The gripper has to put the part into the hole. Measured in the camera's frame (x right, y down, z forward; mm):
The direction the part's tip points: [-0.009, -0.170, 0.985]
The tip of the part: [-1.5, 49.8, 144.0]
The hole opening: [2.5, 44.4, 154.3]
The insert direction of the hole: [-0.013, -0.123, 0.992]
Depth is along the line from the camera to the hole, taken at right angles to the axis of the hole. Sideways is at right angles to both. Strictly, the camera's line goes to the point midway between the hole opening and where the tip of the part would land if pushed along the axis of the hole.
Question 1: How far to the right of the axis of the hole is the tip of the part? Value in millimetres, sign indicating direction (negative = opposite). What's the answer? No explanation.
-4.3
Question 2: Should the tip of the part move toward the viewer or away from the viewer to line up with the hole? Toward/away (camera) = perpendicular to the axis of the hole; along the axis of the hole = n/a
toward
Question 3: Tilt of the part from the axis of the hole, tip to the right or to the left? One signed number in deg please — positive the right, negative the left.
0
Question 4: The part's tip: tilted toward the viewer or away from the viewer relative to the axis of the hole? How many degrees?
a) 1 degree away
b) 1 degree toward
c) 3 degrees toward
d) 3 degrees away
c
